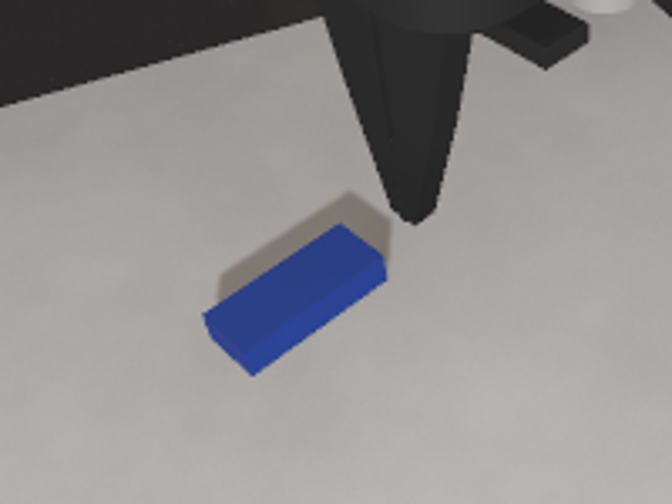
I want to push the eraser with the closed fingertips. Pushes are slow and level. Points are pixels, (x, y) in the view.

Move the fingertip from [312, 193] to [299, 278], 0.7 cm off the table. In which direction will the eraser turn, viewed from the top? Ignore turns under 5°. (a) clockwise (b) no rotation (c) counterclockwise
a
